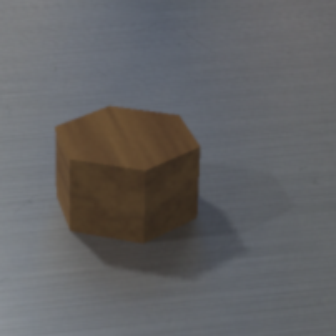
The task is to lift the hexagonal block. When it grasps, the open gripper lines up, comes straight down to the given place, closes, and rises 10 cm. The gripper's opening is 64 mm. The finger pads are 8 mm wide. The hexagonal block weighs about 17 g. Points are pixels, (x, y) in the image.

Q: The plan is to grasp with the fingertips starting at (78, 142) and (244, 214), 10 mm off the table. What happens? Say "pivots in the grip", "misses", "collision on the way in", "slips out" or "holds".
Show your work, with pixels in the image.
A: Way in: clear.
The fingers overlap it by 13 mm from their tips.
Width at the pads: 38 mm
Once gripped, the pads press on it head-on.
Weight: about 17 g
Center of mass: (125, 171), 6 mm horizontally from the middle of where it's gripped
The pads can hold that.
Answer: holds
